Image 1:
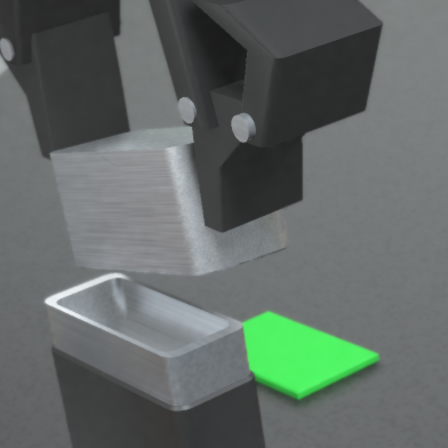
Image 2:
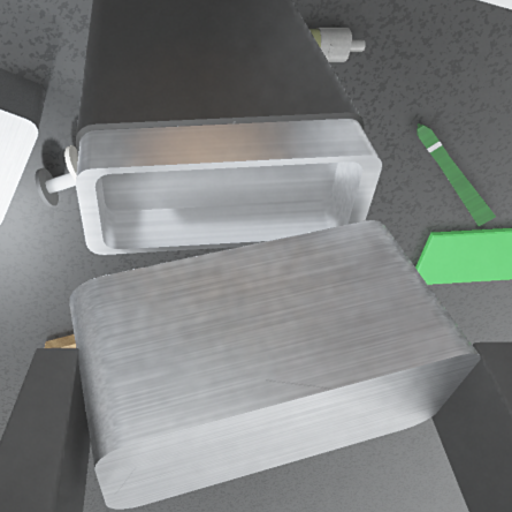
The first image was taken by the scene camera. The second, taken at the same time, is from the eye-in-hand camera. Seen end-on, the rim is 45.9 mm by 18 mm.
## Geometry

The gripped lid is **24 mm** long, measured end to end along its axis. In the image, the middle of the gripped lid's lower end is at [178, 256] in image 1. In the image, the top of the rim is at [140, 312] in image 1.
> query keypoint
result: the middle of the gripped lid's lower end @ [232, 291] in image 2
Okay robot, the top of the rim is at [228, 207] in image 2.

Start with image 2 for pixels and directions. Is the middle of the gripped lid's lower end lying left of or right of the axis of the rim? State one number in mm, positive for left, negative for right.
+1.9
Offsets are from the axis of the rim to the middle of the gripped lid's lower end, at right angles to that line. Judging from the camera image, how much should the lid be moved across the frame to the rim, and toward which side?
1.9 mm toward the right
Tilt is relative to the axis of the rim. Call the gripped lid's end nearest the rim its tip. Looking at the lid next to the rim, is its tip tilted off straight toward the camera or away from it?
Its tip is tilted off toward the camera.
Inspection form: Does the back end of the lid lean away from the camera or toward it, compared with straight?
The back end leans 5° away from the camera.
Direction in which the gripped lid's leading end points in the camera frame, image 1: [0.19, 0.96, 0.22]
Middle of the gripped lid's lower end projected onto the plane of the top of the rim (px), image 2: [225, 255]
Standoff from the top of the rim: 8.0 mm
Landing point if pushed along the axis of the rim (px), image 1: [185, 293]
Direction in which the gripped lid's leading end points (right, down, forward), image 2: [-0.26, -0.70, 0.67]
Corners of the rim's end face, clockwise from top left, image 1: [40, 300], [114, 271], [248, 325], [170, 360]
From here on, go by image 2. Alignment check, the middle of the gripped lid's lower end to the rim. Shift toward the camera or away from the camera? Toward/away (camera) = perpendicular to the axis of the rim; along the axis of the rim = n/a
Toward
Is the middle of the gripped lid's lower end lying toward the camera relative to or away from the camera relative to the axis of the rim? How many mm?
Away, 10.6 mm
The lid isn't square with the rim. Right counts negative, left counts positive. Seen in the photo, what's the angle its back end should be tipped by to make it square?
10°
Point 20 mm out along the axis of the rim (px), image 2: [249, 311]
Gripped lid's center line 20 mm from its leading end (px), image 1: [156, 156]
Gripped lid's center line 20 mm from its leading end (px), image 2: [280, 409]
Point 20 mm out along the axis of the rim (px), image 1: [122, 216]
